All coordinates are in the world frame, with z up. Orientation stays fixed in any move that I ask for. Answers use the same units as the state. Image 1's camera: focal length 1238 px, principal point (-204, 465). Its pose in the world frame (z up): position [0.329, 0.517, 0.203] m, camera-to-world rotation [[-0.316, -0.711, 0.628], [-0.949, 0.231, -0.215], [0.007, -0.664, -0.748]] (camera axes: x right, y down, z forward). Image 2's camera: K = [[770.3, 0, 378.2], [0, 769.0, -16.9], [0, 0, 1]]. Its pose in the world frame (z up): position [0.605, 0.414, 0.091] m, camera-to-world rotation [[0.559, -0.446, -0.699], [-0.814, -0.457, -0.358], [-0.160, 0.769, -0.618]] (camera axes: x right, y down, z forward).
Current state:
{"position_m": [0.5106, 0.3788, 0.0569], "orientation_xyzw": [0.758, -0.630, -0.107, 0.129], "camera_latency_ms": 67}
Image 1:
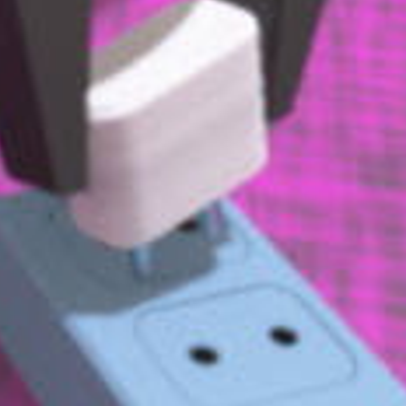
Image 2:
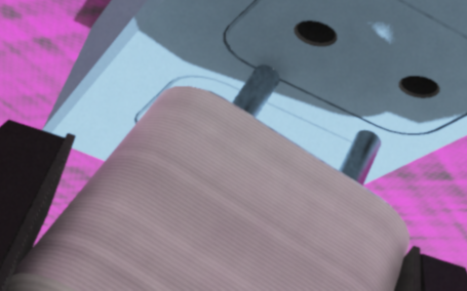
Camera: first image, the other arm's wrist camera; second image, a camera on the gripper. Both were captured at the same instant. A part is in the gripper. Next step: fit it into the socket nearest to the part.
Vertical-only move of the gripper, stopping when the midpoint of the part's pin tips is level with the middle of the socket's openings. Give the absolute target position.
[0.5106, 0.3788, 0.0537]
